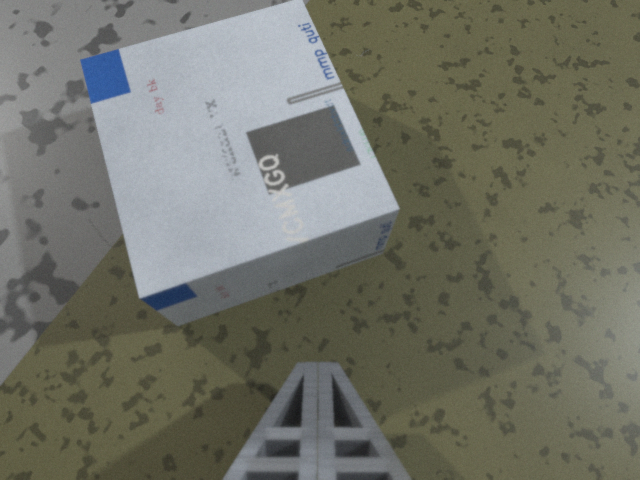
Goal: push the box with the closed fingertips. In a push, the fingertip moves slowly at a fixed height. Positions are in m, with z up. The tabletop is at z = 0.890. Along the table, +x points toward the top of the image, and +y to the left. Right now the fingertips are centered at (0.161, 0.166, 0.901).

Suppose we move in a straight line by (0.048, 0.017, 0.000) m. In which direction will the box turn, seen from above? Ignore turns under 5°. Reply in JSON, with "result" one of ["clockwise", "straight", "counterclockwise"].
{"result": "straight"}

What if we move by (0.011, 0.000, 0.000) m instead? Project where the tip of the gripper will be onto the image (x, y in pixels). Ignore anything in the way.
(317, 333)
